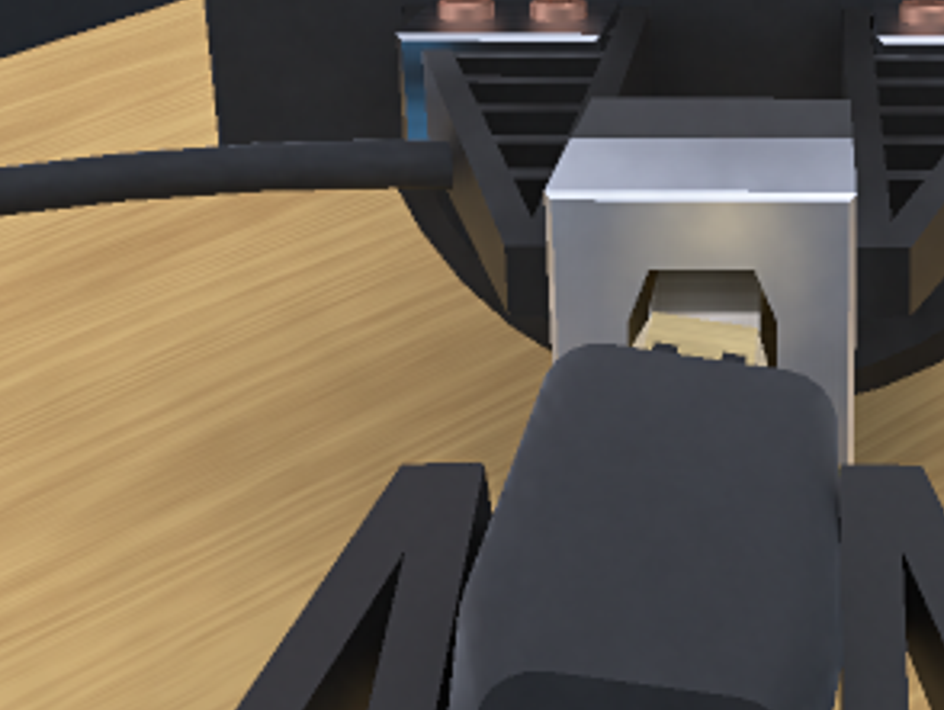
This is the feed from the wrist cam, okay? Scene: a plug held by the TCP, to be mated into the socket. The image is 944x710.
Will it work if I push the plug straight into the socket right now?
No. Turn the plug 9 deg counterclockwise, as seen from its rear end. Then push it straight in.
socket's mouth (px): [702, 335]
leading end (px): [696, 381]
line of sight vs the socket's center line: 20 deg
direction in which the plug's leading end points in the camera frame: [-0.02, -0.34, 0.94]
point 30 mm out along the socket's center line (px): [663, 569]
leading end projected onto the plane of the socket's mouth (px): [704, 334]
